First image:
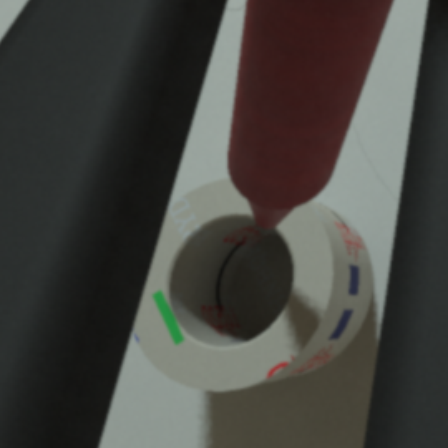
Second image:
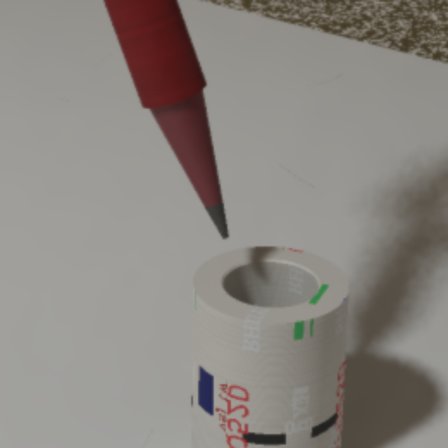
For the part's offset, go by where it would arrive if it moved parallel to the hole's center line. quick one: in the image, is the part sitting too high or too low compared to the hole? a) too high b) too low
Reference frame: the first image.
a

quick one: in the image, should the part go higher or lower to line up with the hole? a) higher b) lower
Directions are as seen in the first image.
b

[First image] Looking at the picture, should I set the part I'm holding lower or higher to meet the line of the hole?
lower

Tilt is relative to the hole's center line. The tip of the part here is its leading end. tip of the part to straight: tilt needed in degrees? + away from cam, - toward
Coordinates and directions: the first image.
-14°

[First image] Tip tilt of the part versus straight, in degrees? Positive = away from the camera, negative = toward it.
+14°

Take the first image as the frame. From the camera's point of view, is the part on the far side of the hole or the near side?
The near side

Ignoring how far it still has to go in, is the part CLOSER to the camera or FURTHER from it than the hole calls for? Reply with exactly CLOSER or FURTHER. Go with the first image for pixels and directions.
CLOSER

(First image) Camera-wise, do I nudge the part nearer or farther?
farther

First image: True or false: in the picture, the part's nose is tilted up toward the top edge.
False
